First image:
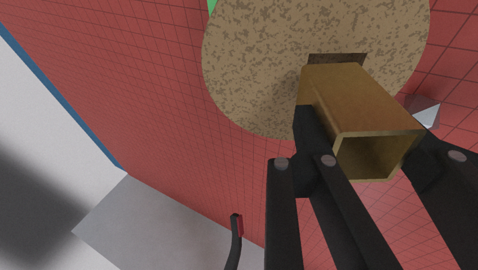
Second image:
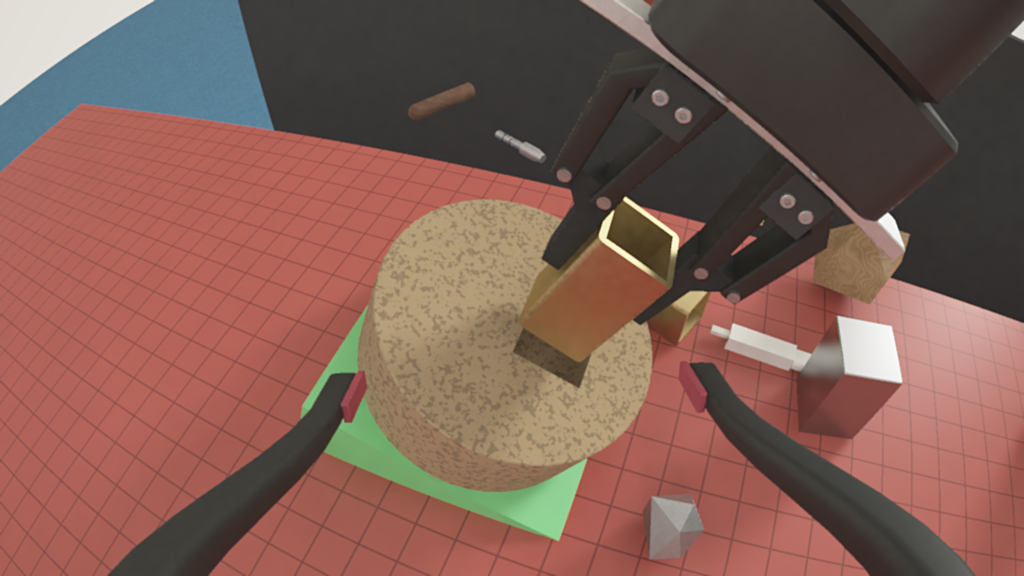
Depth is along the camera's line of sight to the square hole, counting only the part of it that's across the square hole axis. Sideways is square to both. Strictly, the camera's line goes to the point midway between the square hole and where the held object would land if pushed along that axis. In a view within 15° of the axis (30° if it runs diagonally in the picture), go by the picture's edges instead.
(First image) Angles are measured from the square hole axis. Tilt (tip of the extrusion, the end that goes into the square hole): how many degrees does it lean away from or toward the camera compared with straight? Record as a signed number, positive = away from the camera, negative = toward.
3°
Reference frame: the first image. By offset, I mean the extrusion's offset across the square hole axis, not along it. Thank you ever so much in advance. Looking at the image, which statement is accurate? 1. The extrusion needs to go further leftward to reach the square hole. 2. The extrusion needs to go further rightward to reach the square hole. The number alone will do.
2
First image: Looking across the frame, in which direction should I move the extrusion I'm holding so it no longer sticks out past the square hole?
To the right.
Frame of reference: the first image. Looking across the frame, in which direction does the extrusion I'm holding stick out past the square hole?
To the left.
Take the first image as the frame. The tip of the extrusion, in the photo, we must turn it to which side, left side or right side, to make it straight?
right
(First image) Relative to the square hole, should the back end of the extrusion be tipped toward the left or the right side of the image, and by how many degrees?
Toward the left side, 7 degrees
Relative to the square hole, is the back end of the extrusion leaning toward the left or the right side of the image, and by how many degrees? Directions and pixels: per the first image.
Toward the right side, 7 degrees
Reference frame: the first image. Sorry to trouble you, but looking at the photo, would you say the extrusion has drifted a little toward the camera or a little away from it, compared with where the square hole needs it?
toward
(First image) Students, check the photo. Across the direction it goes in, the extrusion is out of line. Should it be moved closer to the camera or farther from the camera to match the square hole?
Farther
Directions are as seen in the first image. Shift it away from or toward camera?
Away
